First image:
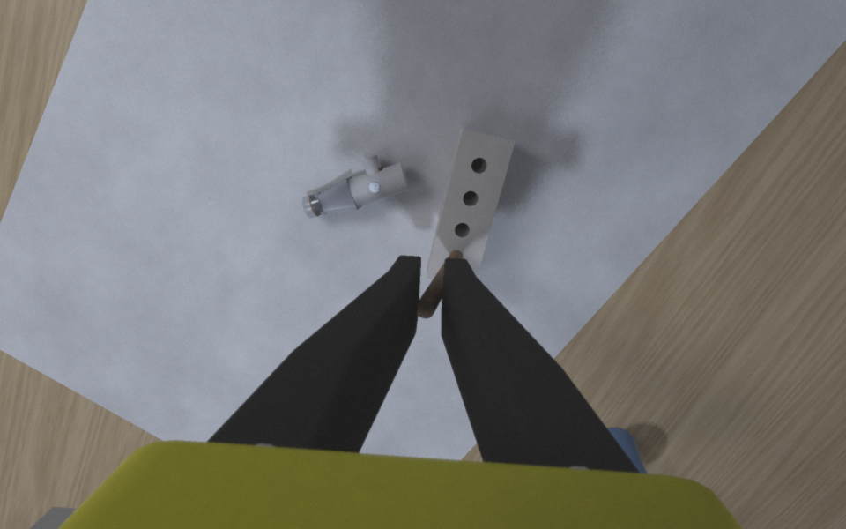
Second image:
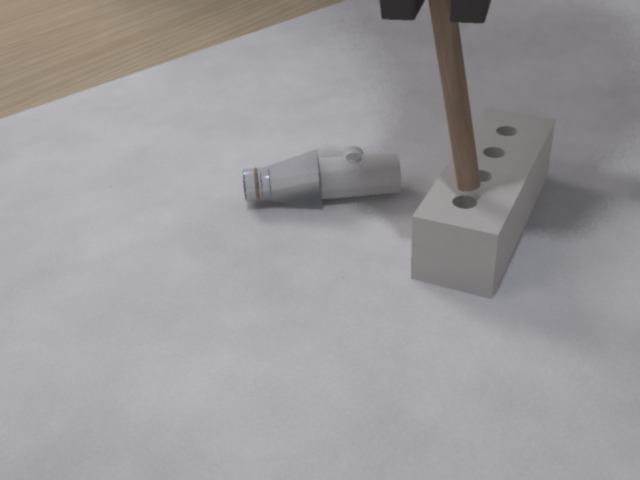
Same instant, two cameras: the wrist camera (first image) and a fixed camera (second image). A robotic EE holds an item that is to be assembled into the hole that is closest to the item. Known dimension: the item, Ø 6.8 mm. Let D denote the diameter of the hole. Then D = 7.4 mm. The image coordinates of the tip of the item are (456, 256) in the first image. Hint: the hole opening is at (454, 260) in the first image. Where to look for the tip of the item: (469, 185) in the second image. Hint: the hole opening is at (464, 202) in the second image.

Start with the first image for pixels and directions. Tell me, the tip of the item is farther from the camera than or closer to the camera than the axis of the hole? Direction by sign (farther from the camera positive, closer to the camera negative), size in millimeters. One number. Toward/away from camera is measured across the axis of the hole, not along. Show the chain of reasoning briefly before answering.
The first image: tip at (456, 256), hole at (454, 260)
The second image: tip at (469, 185), hole at (464, 202)
Let g be the gap along the axis, d the offset away from the first image's camera, and s the offset to the right in the first image
s ≈ 1.2 mm
In the first image it looks -1.8 mm out along the axis: 0.29 g + 0.96 d - 0.01 s = -1.8
In the second image it looks 4.9 mm out along the axis: 0.84 g - 0.54 d + 0.05 s = 4.9
Solving: g = 3.8 mm, d = -3.0 mm
So: -3.0
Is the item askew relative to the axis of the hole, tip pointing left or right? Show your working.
Tip at (456, 256)
50 mm back along its center line: (436, 289)
If it were straight, that would be at (460, 292)
The difference has a component of 23.8 px left
At about 2.58 px/mm, that's 23.8 / 2.58 = 9.2 mm
Its rear end leans asin(9.2 / 50) = 11° that way, so its tip points right
So: Right
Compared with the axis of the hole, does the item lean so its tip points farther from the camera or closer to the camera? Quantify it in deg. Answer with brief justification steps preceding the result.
Tip at (456, 256)
50 mm back along its center line: (436, 289)
If it were straight, that would be at (460, 292)
The difference has a component of 4.4 px closer to the camera
At about 2.42 px/mm, that's 4.4 / 2.42 = 1.8 mm
Its rear end leans asin(1.8 / 50) = 2° that way, so its tip points farther from the camera
So: 2° farther
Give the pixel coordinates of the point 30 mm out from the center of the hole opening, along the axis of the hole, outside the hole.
(456, 279)
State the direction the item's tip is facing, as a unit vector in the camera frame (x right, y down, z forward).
[0.23, -0.28, 0.93]
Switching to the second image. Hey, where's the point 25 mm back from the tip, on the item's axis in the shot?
(457, 108)
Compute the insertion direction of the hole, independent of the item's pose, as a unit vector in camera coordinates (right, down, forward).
[0.06, 0.81, 0.58]
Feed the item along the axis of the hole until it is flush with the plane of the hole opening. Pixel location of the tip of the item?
(468, 196)
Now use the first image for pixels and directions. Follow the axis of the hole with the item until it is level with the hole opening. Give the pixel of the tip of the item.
(456, 254)
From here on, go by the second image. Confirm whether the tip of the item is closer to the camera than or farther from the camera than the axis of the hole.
Farther
